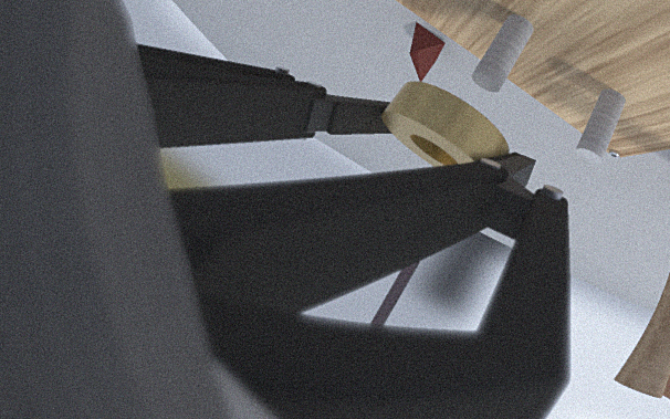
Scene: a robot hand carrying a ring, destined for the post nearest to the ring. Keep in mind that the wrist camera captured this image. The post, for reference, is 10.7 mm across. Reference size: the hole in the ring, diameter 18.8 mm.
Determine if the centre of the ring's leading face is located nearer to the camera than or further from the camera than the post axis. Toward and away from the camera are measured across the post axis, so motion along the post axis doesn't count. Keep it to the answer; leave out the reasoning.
further
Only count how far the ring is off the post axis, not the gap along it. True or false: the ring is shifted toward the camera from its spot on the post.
False
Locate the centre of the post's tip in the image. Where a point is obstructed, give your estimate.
(485, 82)
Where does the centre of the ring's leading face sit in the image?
(454, 121)
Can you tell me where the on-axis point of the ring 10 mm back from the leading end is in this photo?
(438, 146)
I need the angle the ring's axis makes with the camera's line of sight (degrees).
72
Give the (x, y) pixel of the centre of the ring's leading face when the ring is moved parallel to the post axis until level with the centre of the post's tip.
(477, 84)
